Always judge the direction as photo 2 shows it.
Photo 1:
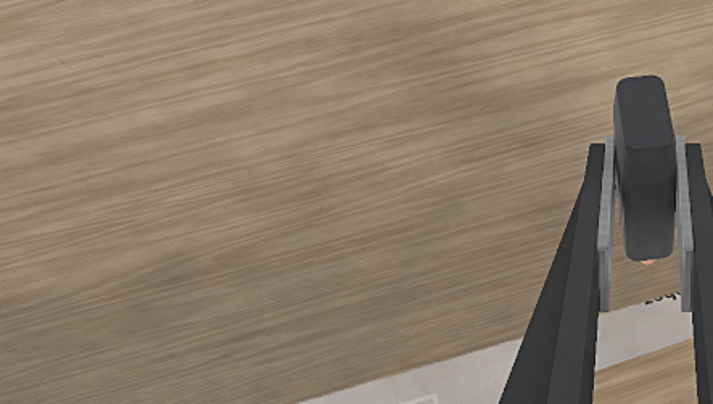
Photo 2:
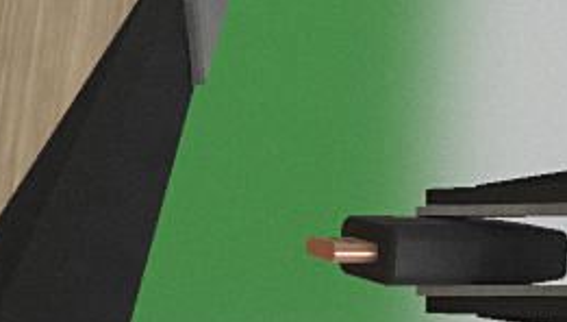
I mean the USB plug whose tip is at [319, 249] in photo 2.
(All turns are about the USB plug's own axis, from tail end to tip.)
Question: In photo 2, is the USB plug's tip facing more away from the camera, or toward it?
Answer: Toward
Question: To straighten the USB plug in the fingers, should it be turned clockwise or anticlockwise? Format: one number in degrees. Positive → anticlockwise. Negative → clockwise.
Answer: 8
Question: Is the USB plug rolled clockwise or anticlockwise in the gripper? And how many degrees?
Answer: 8° clockwise
